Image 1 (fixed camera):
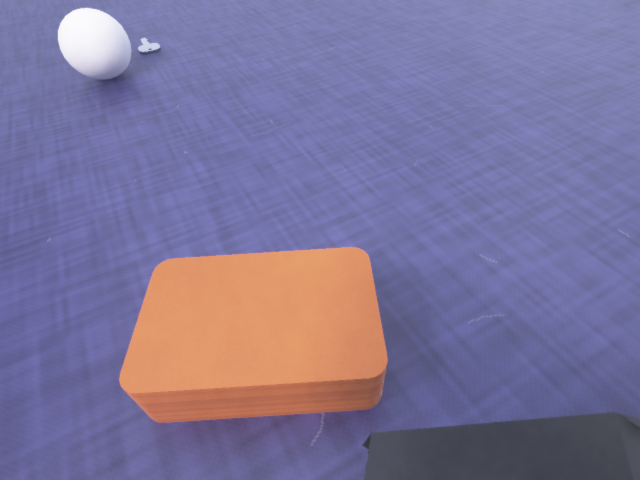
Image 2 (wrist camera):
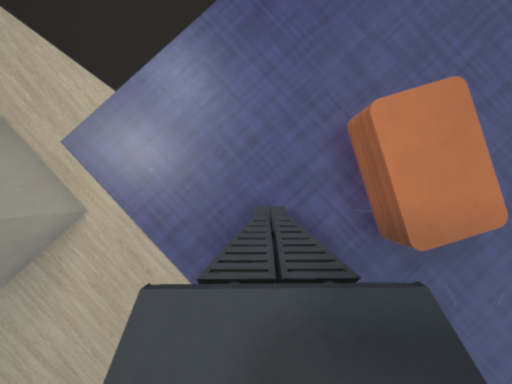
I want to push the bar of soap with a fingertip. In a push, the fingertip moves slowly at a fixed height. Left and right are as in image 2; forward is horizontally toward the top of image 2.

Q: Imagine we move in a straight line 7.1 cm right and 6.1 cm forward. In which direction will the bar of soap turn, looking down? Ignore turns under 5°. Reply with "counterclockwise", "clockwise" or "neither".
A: clockwise

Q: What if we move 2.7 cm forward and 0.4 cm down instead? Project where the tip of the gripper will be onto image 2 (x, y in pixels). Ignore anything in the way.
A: (269, 167)
